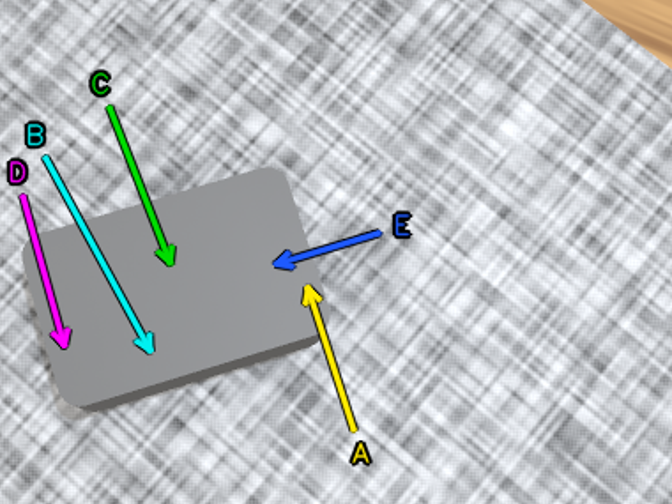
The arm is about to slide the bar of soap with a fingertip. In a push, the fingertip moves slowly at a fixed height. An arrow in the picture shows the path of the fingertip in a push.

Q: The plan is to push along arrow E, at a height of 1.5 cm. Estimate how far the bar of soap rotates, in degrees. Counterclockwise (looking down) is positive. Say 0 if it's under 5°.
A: 0
